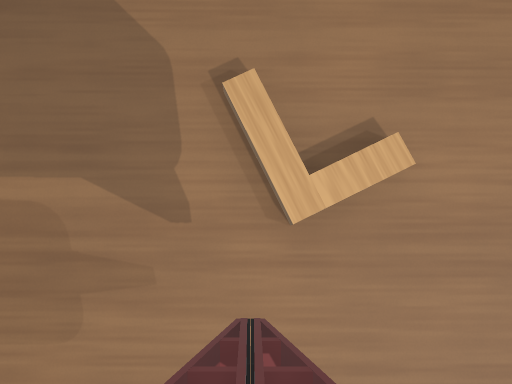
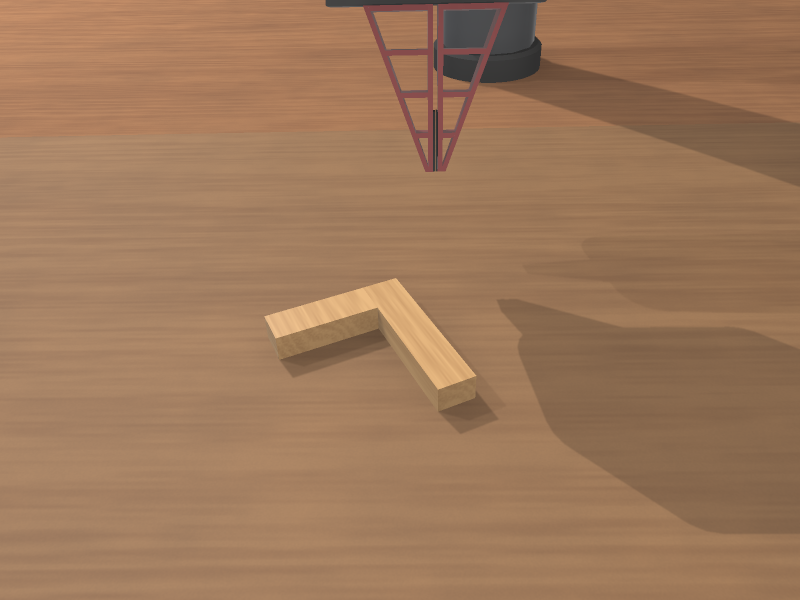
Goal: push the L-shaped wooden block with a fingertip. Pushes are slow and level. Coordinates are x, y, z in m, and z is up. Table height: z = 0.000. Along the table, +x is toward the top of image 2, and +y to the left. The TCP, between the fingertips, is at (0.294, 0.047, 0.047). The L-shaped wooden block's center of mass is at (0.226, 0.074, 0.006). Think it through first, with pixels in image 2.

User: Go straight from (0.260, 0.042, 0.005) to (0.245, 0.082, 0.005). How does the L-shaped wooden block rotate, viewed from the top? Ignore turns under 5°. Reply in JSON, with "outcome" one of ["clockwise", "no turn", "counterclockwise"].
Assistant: Center of mass: (378, 332)
Path: (449, 284) to (361, 306)
Looking along the push, its line passes 0.021 m right of the center of mass.
Pushing on the right turns it counterclockwise.
Answer: {"outcome": "counterclockwise"}
